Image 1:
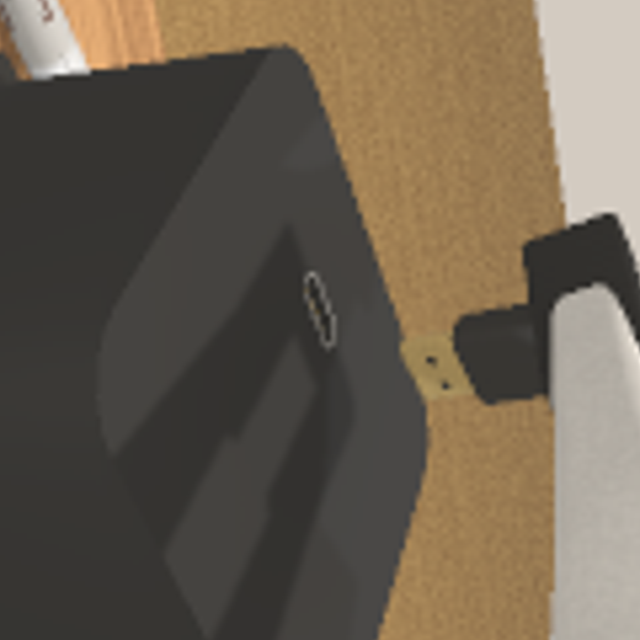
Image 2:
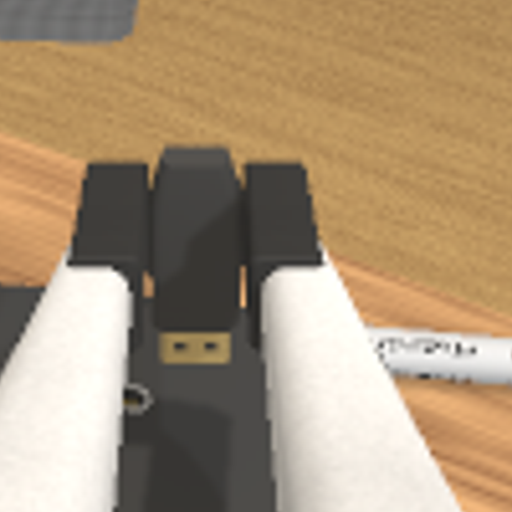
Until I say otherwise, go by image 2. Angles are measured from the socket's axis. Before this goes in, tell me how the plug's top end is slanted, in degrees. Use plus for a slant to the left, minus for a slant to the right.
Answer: +8°

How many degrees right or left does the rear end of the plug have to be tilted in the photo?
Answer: 8° right.

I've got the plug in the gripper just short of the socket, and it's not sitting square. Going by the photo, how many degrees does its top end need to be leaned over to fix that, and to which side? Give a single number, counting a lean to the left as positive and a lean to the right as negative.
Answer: -8°

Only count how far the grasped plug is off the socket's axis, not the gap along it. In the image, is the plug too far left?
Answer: No

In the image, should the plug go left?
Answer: Yes

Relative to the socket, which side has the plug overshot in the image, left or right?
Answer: Right
